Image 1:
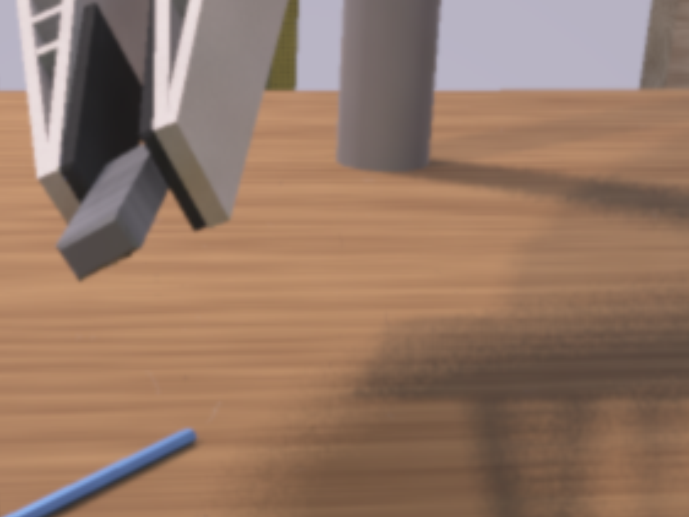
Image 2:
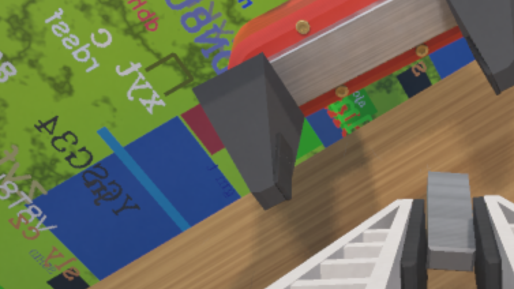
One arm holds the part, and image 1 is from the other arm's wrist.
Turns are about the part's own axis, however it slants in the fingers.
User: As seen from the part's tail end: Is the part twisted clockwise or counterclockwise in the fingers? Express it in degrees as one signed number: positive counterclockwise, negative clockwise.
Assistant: -7.1

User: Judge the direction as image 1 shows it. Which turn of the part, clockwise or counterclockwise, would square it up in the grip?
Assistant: Clockwise

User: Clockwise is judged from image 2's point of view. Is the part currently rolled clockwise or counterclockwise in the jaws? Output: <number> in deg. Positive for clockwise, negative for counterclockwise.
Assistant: 7.1

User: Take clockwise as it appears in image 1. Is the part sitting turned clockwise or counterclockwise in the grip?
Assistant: Counterclockwise
